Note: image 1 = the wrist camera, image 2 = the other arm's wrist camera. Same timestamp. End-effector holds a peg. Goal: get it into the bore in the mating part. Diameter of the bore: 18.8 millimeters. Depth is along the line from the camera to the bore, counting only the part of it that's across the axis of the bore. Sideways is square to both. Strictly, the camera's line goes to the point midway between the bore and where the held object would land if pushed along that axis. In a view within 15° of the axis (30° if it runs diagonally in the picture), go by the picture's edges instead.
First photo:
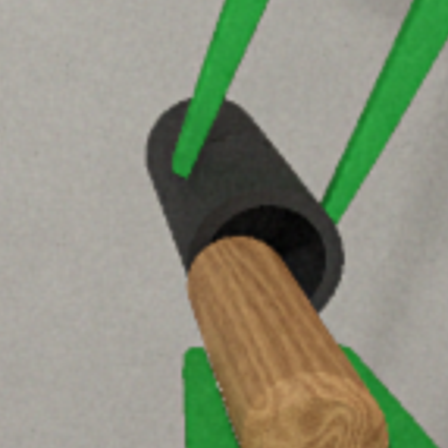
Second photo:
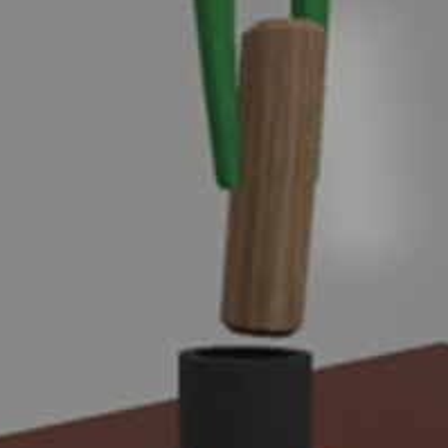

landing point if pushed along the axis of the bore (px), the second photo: (260, 350)
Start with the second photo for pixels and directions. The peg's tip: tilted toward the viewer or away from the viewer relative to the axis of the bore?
away
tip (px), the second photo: (260, 332)
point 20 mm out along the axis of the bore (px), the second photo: (243, 244)
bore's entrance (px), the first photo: (265, 262)
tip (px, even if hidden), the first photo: (235, 282)
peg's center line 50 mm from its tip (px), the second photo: (282, 60)
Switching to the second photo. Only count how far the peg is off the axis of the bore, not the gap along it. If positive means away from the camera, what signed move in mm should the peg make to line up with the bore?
-5 mm
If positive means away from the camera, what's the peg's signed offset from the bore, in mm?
+5 mm
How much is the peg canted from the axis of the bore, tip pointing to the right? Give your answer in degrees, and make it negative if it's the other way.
-5
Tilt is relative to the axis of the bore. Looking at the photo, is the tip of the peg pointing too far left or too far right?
It's pointing too far left.
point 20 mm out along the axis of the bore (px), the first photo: (296, 317)
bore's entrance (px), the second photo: (244, 353)
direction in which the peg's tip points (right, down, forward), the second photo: [-0.05, 0.99, 0.13]
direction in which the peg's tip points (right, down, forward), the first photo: [0.05, -0.16, 0.99]
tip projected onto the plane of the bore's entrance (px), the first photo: (231, 274)
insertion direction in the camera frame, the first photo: [0.01, -0.24, 0.97]
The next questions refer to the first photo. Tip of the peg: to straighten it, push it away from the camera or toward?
Toward
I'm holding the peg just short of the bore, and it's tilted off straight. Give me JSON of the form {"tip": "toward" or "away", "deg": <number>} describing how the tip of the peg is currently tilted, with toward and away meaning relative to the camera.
{"tip": "away", "deg": 5}
